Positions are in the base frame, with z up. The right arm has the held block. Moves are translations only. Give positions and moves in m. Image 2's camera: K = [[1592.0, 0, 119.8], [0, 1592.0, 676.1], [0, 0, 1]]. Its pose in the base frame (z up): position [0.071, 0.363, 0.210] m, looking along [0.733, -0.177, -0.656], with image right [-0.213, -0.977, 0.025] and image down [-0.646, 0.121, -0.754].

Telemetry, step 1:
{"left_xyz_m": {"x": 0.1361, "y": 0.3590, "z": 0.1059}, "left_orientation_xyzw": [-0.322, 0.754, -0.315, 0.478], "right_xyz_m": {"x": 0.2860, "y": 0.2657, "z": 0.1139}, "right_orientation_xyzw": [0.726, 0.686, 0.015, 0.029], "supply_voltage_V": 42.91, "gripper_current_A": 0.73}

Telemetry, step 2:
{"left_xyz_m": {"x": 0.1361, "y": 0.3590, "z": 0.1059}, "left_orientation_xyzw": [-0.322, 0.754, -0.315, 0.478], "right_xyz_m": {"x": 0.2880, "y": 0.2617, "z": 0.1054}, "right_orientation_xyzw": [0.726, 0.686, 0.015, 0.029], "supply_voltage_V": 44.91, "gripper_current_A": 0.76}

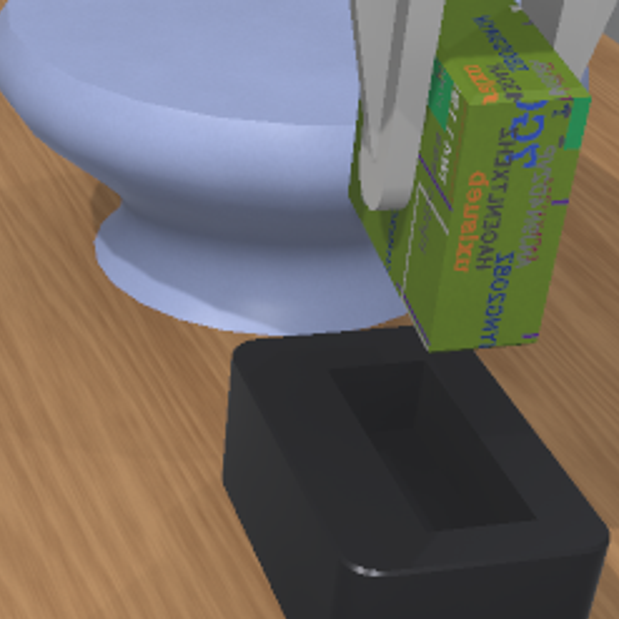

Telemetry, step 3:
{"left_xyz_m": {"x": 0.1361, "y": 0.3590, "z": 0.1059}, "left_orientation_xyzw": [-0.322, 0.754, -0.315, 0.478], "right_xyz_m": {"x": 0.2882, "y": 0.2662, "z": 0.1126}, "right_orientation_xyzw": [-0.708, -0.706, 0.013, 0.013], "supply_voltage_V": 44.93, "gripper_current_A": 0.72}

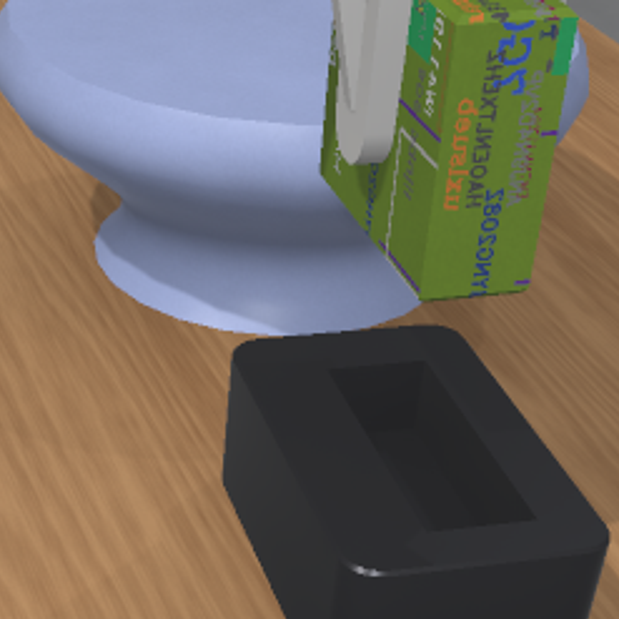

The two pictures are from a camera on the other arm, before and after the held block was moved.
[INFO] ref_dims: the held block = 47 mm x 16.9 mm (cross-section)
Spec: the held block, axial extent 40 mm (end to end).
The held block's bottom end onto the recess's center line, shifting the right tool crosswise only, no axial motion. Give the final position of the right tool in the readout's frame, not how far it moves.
{"x": 0.2715, "y": 0.2665, "z": 0.1126}

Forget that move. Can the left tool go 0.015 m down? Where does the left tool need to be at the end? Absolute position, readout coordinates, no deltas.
{"x": 0.1361, "y": 0.3590, "z": 0.0909}

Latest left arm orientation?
[-0.322, 0.754, -0.315, 0.478]
